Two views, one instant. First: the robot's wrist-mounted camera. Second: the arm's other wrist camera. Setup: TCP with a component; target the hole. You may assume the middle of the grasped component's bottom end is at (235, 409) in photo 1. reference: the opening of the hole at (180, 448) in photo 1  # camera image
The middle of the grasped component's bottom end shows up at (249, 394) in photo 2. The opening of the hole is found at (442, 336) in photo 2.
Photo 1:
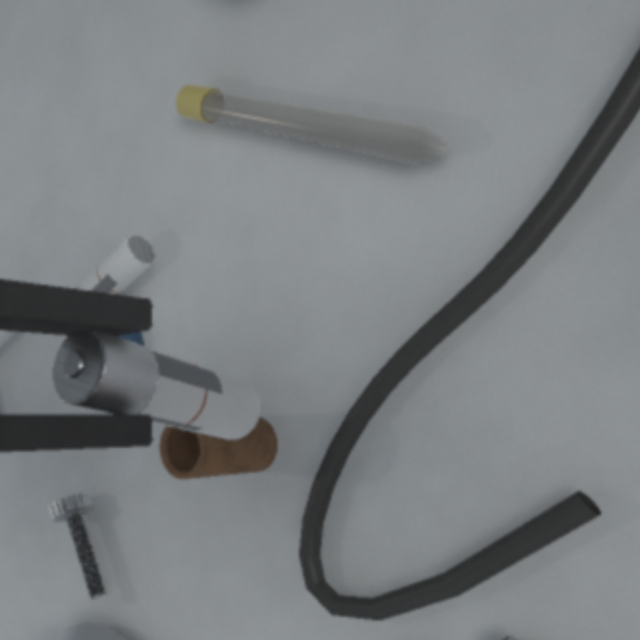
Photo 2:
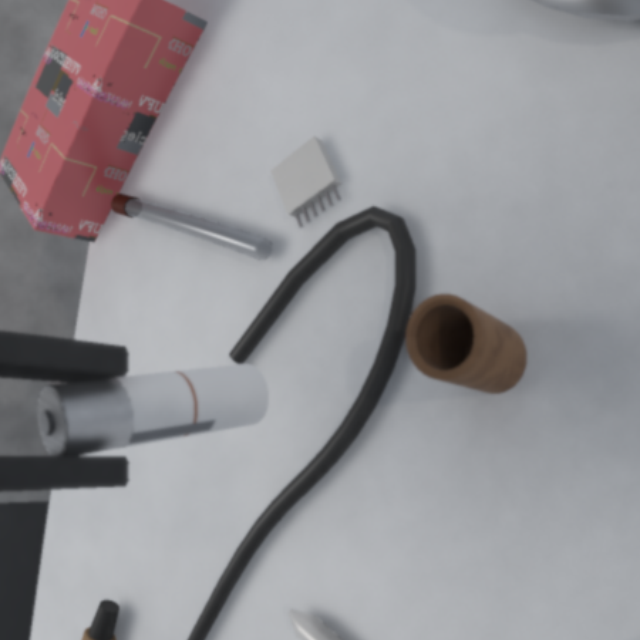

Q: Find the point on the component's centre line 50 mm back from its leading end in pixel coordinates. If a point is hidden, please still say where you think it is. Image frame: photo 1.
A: (77, 365)
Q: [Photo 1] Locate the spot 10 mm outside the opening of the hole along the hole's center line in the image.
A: (156, 449)
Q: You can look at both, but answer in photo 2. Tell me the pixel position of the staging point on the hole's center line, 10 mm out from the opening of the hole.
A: (423, 328)
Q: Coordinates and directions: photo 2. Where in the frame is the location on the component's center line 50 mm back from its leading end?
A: (50, 422)
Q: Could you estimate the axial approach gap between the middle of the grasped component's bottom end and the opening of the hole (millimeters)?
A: 21.3 mm
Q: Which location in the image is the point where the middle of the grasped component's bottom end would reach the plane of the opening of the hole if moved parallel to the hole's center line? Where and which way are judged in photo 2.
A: (304, 400)
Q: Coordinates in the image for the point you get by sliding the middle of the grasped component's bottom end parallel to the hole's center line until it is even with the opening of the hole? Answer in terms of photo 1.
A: (290, 409)
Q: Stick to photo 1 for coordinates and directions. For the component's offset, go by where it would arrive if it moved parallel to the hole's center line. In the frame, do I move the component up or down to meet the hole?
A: down
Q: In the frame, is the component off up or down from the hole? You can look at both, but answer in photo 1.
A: up
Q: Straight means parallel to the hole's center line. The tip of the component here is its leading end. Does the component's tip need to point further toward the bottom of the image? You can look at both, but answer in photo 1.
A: No
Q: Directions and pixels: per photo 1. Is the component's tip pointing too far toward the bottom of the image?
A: Yes
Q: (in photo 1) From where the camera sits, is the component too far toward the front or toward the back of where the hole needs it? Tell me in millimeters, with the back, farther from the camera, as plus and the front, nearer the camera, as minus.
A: -40.7 mm
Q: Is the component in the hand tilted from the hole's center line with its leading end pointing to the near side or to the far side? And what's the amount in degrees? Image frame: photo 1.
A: far side, 7°
